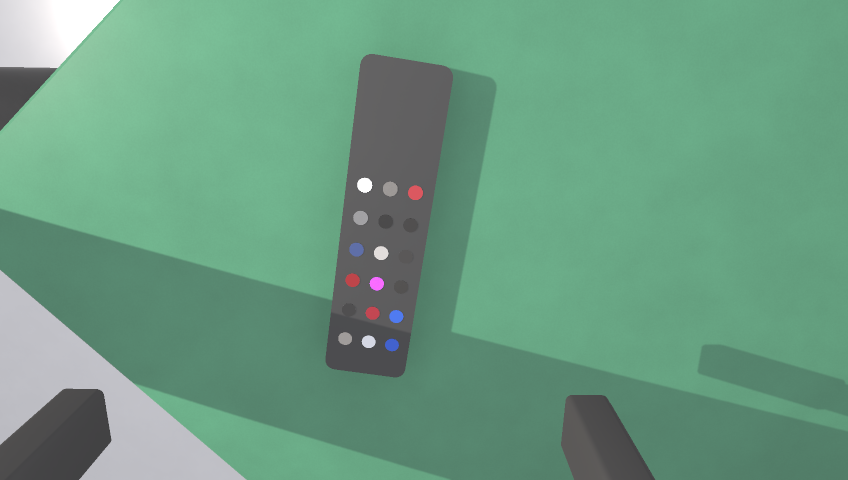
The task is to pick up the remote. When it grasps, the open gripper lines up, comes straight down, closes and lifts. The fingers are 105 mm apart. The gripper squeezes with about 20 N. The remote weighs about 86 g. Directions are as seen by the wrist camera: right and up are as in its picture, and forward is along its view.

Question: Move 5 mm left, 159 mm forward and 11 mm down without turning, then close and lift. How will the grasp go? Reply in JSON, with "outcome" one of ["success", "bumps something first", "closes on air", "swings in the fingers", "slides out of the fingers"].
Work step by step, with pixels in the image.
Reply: Open fingertips: (274, 339) and (476, 342)
Their height above the table: 12 mm
Way in: clear.
The fingers overlap it by 5 mm from their tips.
Width at the pads: 42 mm
Once gripped, the pads press on it about 5° from head-on.
Weight: about 86 g
Center of mass: (385, 225), 61 mm horizontally from the middle of where it's gripped
The pads can hold that.
Answer: {"outcome": "success"}
